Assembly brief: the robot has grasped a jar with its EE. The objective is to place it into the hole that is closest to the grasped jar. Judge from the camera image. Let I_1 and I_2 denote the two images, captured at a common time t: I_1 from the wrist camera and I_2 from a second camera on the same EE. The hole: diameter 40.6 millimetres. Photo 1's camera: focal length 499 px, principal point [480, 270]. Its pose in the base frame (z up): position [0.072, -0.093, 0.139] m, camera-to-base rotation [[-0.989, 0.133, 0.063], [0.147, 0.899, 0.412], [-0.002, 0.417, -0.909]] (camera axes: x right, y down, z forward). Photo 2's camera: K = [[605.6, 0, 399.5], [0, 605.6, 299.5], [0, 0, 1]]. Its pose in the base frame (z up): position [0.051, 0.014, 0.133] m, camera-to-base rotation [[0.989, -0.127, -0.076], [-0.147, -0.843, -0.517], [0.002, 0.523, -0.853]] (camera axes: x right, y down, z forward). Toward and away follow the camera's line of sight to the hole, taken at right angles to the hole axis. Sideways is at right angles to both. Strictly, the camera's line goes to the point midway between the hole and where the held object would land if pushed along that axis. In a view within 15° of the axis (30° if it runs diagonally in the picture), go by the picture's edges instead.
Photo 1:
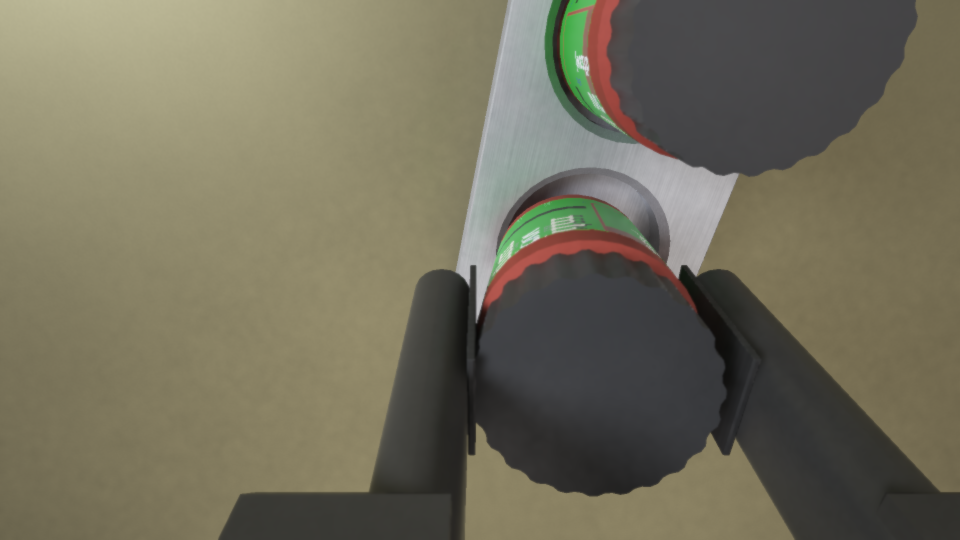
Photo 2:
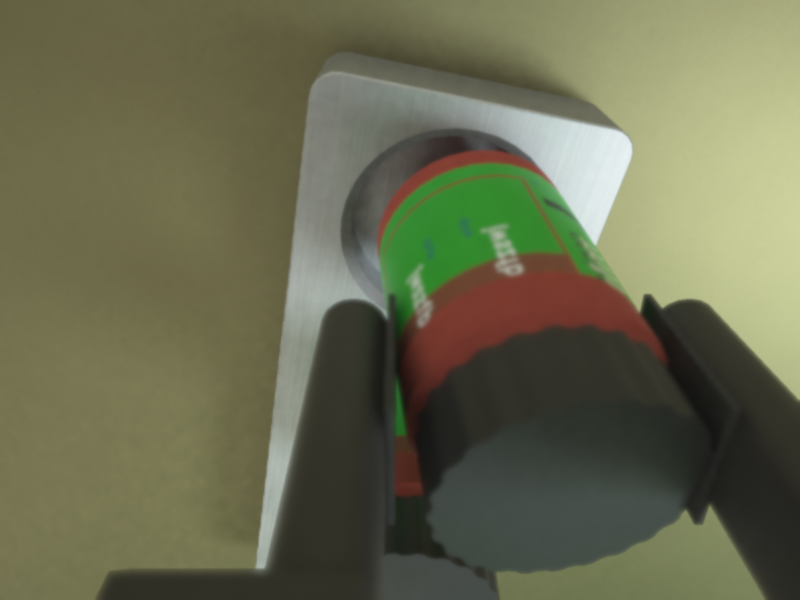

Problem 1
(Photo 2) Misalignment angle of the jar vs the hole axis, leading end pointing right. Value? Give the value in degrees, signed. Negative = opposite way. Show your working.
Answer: Leading end at [469, 233]
50 mm back along its center line: [544, 431]
If it were straight, that would be at [507, 400]
The difference has a component of 32.2 px right
At about 7.72 px/mm, that's 32.2 / 7.72 = 4.2 mm
Its rear end leans asin(4.2 / 50) = 5° that way, so its leading end points left
So: -5
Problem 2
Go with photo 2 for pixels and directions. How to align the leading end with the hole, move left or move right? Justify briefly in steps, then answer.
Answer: Leading end at [469, 233], hole at [449, 237]
Gap along the axis ≈ 2.9 mm
Pushed straight in, it lands at [467, 227]
Its miss has a component of 19.9 px right
Scale that way ≈ 4.95 px/mm
Offset = 19.9 / 4.95 = 4.0 mm
So: Left
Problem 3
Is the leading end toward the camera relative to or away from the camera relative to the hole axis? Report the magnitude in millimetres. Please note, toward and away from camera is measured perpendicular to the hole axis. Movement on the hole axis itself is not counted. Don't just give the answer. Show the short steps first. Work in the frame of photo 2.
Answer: Photo 2: leading end at [469, 233], hole at [449, 237]
Photo 1: leading end at [569, 265], hole at [582, 253]
Let g be the gap along the axis, d the offset away from photo 2's camera, and s the offset to the right in photo 2
s ≈ 4.0 mm
In photo 2 it looks -0.1 mm out along the axis: 0.44 g + 0.9 d - 0.03 s = -0.1
In photo 1 it looks 1.5 mm out along the axis: 0.43 g - 0.87 d - 0.23 s = 1.5
Solving: g = 2.9 mm, d = -1.4 mm
So: Toward, 1.4 mm
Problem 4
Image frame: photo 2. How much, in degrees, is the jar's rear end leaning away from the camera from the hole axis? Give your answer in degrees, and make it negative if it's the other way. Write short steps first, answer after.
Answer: If it were straight, the jar would be seen about 26° from end-on
It's seen about 35° from end-on
Its rear end leans 35 - 26 = 9° away from the camera, so its leading end points toward the camera
So: 9
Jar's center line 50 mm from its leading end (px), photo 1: [586, 358]
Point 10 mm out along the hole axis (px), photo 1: [590, 269]
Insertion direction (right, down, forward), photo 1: [0.00, -0.42, 0.91]
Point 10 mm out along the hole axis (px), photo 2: [453, 259]
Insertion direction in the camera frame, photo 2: [0.00, -0.52, 0.85]
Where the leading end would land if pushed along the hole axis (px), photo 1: [567, 261]
